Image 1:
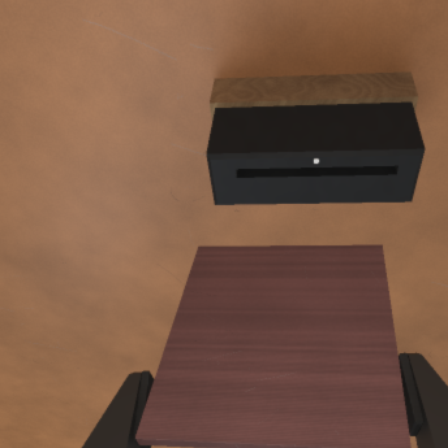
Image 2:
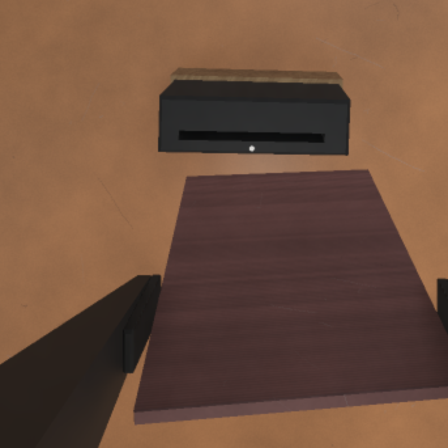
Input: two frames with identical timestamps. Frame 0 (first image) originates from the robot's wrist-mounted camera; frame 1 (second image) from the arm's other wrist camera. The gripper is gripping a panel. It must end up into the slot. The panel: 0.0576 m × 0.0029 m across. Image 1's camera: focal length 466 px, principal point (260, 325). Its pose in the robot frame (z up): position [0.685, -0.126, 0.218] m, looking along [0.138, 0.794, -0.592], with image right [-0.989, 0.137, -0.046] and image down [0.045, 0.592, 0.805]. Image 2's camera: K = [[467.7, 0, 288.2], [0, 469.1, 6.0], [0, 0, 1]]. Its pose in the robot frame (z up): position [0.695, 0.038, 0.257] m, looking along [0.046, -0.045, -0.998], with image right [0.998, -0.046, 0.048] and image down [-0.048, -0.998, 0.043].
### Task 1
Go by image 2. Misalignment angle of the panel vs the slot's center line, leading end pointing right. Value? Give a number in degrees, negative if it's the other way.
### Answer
-2.5
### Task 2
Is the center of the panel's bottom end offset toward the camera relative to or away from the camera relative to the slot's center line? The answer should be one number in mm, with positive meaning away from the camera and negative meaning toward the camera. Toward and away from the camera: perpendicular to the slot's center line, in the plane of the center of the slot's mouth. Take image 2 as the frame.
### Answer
0.0
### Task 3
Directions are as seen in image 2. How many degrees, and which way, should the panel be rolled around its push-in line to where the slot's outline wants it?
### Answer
2.0° clockwise.
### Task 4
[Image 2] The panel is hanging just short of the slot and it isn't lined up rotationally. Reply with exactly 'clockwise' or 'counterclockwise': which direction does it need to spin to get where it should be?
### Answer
clockwise
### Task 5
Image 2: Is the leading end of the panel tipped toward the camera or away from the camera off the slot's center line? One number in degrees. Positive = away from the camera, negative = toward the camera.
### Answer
-8.6
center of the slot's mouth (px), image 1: (315, 171)
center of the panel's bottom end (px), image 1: (288, 249)
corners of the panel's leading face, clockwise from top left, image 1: (198, 245), (382, 244), (381, 252), (200, 253)
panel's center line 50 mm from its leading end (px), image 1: (276, 371)
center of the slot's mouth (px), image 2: (252, 136)
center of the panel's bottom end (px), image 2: (278, 176)
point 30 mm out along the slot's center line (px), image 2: (249, 165)
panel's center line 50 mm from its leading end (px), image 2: (295, 304)
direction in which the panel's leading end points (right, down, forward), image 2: [-0.09, -0.19, 0.98]
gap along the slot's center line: 39.5 mm
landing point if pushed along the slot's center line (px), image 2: (276, 136)
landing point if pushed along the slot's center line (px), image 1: (289, 172)
